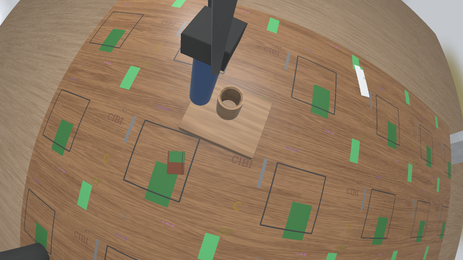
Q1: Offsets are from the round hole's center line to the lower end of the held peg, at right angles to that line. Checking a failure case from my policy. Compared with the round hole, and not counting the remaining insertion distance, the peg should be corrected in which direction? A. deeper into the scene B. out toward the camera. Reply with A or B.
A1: A
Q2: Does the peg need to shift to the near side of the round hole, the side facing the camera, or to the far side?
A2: far
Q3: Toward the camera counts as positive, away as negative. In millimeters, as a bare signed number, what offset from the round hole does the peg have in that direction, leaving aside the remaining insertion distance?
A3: 8
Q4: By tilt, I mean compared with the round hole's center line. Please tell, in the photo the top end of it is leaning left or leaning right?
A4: right
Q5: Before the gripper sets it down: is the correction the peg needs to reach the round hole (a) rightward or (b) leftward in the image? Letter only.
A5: a
